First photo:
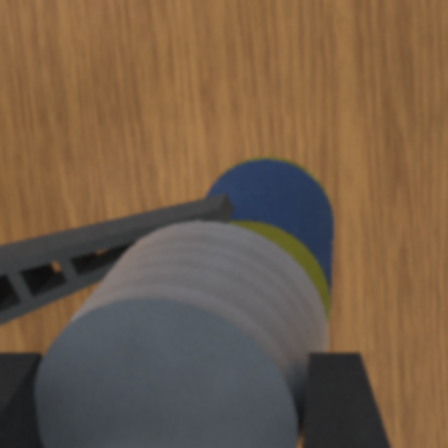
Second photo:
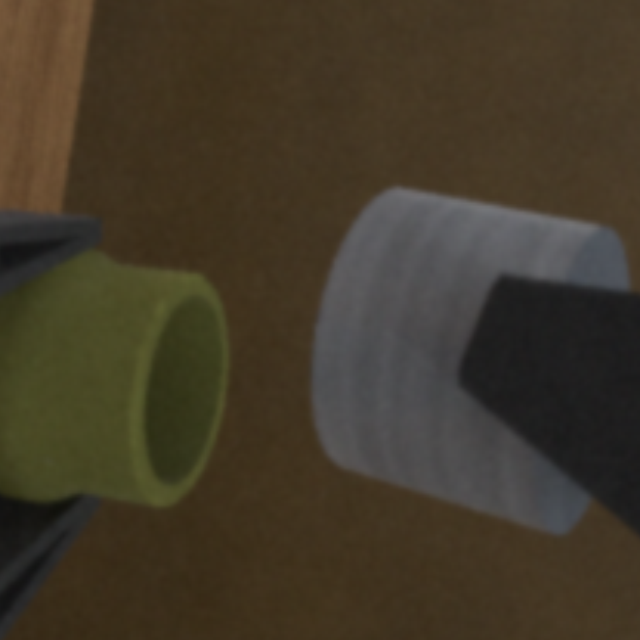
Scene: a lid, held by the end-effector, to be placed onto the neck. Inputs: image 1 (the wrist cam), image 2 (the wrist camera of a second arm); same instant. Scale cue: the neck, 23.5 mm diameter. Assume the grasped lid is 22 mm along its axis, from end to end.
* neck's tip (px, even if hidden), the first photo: [233, 342]
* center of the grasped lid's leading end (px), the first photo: [214, 329]
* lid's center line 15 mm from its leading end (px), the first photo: [182, 388]
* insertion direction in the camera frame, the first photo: [0.00, -0.30, 0.95]
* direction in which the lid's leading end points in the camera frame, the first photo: [0.13, -0.41, 0.90]
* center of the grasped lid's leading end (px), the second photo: [377, 325]
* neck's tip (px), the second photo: [185, 388]
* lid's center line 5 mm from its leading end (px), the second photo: [421, 336]
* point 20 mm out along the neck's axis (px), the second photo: [364, 413]
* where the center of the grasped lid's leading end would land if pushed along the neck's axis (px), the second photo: [199, 303]
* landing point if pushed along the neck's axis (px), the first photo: [230, 283]
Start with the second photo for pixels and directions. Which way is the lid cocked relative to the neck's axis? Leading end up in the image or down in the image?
up
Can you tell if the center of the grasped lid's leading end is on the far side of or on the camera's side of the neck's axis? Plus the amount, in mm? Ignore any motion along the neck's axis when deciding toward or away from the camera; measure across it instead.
0.5 mm to the far side
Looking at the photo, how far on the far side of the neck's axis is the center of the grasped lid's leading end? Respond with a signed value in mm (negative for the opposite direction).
+0.5
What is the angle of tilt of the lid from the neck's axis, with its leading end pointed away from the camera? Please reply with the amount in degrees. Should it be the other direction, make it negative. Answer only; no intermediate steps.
+8
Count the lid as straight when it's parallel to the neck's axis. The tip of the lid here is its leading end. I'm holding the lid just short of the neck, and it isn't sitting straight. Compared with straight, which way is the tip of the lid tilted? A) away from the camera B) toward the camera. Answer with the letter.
A
